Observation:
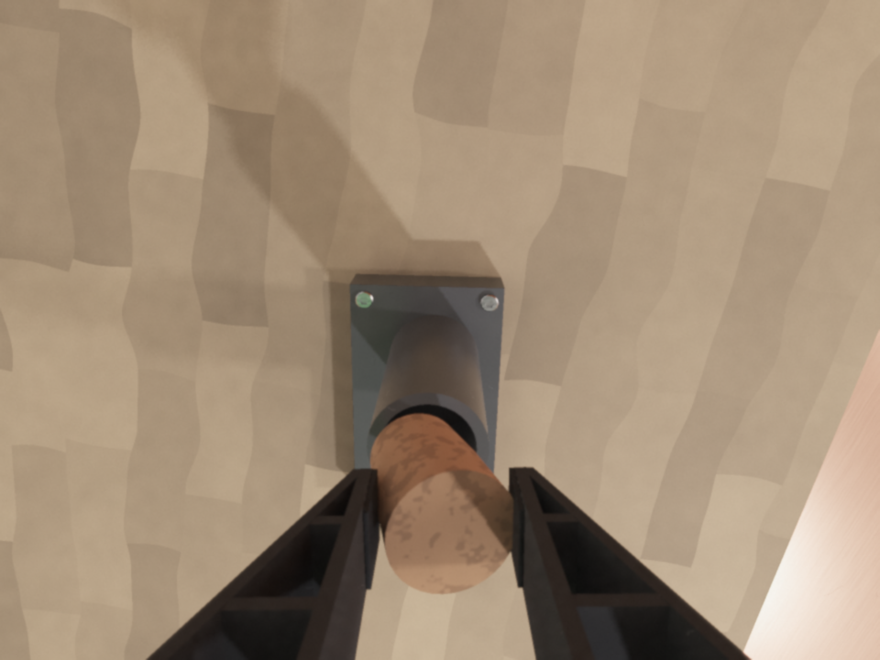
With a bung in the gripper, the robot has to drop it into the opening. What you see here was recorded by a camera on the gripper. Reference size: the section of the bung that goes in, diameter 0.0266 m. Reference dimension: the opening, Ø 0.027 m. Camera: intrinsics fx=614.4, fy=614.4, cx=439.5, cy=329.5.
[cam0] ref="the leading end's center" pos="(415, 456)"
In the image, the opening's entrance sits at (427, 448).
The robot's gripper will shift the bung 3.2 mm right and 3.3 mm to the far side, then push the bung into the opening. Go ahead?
Not yet. Tilt the bung's rear end 15° left and 6° to the far side, pivoting on its leading end. Then make that move, and guide it straight in.
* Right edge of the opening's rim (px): (476, 452)
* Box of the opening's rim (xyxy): [379, 404, 476, 490]
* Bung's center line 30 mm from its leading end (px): (445, 517)
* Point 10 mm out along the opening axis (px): (426, 468)
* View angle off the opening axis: 30°
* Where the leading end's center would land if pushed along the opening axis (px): (417, 437)
